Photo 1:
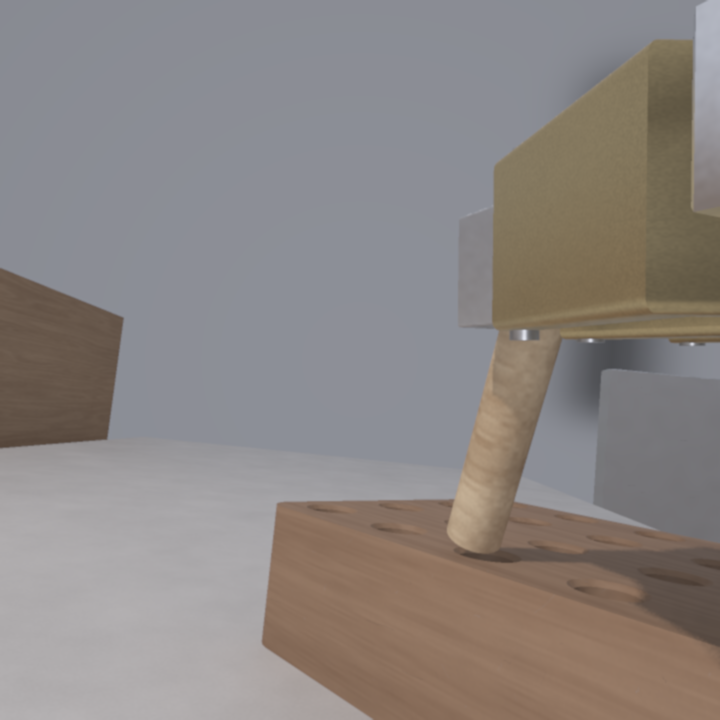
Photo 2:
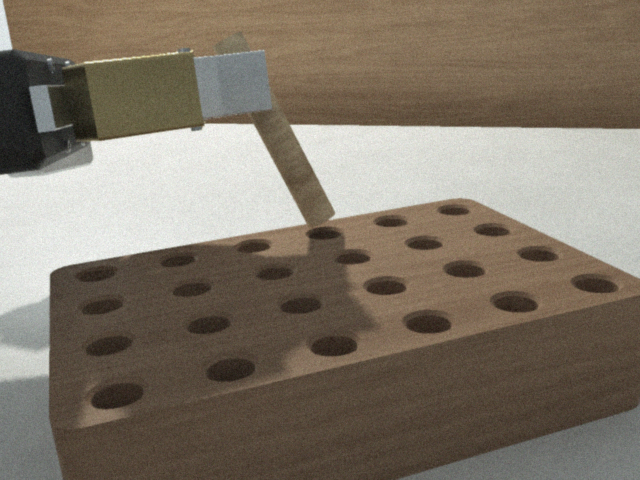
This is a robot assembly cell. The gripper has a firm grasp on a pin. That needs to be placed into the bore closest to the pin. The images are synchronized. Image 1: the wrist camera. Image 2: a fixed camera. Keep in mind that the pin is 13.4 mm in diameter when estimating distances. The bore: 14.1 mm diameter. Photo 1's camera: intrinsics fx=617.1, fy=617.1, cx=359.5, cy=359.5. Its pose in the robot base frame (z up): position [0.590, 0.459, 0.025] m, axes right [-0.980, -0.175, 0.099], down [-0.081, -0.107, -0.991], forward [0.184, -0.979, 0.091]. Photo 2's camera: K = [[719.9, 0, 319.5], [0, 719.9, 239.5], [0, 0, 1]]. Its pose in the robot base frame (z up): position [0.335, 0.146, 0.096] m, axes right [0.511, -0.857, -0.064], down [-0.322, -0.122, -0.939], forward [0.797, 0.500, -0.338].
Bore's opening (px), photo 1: (487, 554)
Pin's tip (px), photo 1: (473, 536)
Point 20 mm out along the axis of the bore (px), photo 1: (493, 473)
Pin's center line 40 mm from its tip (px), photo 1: (516, 385)
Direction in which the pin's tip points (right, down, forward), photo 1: [-0.18, 0.93, 0.31]
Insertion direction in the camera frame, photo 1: [-0.10, 0.99, -0.09]
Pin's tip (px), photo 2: (321, 219)
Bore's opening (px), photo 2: (324, 232)
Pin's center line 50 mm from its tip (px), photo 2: (267, 116)
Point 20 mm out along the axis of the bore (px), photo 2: (321, 188)
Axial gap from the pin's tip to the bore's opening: 4.5 mm
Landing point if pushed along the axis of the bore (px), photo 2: (322, 229)
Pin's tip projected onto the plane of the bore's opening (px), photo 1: (472, 554)
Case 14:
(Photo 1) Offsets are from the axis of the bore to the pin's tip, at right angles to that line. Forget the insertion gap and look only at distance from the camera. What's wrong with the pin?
Too close to the camera.
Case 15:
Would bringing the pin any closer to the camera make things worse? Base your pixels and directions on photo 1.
Yes
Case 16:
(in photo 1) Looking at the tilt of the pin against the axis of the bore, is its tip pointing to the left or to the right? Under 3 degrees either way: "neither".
Left
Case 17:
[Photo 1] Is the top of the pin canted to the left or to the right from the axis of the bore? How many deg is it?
Right, 10 degrees
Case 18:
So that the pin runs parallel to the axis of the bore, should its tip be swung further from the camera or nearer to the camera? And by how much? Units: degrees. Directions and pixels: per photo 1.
Nearer, 22 degrees
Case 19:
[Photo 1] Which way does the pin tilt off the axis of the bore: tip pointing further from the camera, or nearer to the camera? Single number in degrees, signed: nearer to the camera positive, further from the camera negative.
-22
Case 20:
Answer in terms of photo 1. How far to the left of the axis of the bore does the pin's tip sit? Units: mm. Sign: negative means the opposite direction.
+3.6
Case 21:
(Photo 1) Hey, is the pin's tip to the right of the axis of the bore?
No
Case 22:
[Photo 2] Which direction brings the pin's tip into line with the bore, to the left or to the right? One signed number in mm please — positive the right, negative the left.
+0.9
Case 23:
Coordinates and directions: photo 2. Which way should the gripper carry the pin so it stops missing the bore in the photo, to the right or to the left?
It should carry it to the right.
